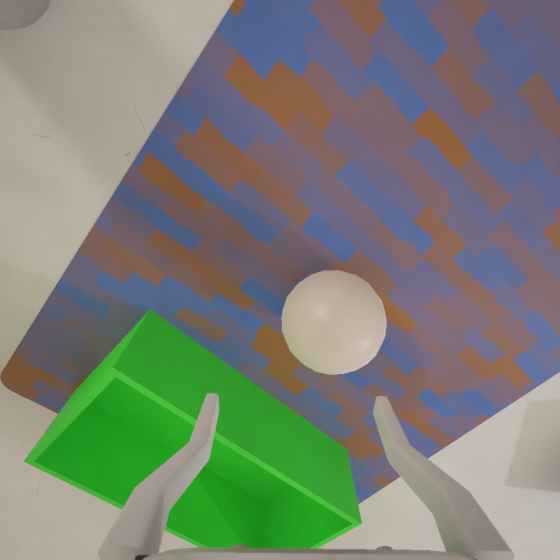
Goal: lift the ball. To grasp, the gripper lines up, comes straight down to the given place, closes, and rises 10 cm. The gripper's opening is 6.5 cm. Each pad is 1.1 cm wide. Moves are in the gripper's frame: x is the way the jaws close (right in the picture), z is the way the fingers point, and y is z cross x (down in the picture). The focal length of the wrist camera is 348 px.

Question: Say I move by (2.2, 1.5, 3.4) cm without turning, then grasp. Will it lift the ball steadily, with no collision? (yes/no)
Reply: no

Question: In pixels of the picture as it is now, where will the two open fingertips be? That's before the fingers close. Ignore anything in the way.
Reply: (273, 375) and (396, 377)

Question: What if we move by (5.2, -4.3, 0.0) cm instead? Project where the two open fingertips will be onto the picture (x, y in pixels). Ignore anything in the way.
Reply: (354, 318) and (531, 321)

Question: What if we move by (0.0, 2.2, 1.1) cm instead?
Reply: (224, 420) and (361, 422)

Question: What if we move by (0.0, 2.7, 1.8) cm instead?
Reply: (227, 417) and (357, 419)

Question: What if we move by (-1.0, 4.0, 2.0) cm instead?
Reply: (209, 431) and (335, 433)

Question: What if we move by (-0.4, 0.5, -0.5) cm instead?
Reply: (206, 421) and (365, 423)
